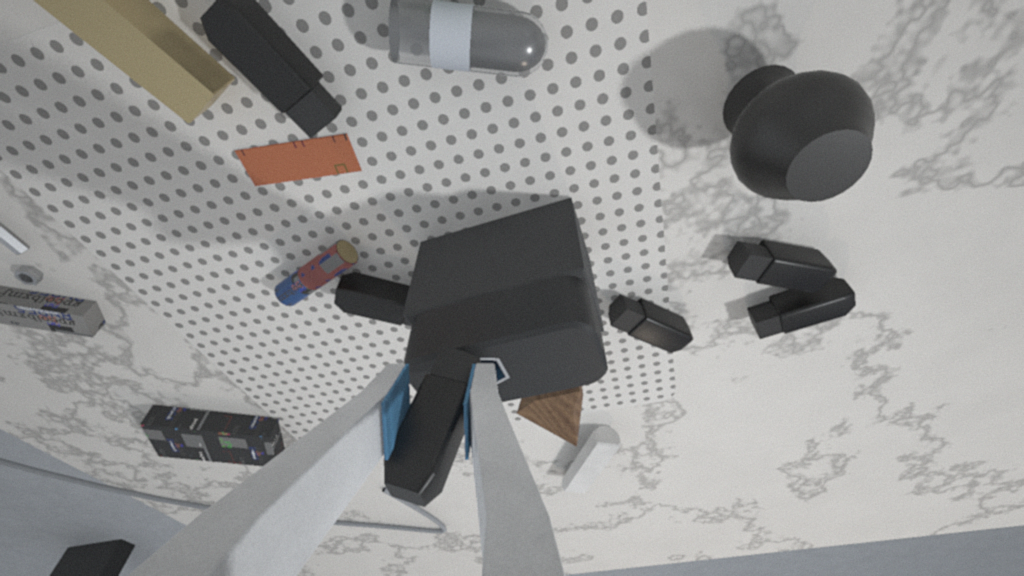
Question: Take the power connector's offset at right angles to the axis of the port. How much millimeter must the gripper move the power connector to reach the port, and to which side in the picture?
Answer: 8.0 mm to the right

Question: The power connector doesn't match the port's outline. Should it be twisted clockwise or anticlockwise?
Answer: anticlockwise

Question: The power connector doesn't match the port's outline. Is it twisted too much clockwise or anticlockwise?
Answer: clockwise

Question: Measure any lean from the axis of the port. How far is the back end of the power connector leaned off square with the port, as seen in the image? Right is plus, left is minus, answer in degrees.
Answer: -16°

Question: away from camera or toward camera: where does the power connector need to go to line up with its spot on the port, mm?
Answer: away from camera, 9.3 mm

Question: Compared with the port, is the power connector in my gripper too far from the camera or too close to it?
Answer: It's too close to the camera.

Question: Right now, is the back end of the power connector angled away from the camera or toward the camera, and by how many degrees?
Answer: Away from the camera, 7 degrees

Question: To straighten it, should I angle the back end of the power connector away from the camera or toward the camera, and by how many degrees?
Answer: Toward the camera, 7 degrees

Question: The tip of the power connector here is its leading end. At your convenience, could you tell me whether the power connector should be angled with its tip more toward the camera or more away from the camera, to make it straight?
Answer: Away
